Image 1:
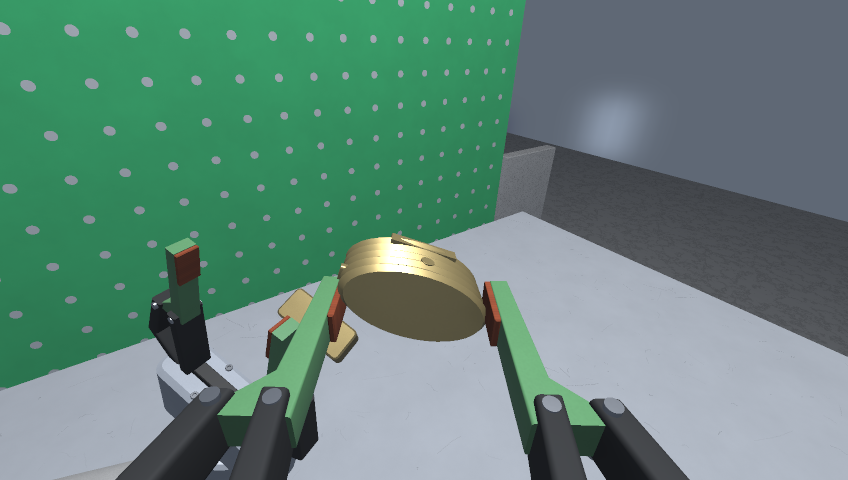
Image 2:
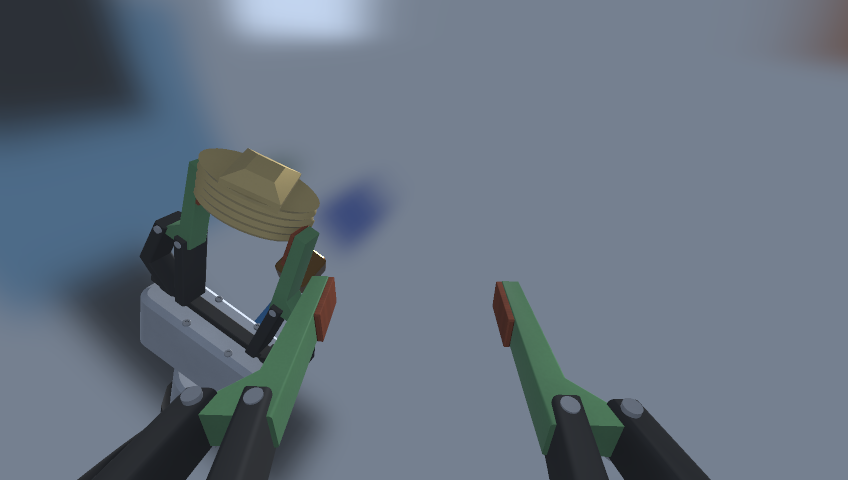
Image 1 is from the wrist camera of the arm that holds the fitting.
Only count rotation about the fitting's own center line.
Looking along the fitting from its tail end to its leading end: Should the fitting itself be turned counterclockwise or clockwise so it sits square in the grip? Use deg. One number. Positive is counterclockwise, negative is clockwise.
+19
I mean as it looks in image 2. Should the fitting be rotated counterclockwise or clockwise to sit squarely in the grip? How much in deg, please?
19° clockwise
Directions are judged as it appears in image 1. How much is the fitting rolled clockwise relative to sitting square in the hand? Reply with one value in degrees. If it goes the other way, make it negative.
+19
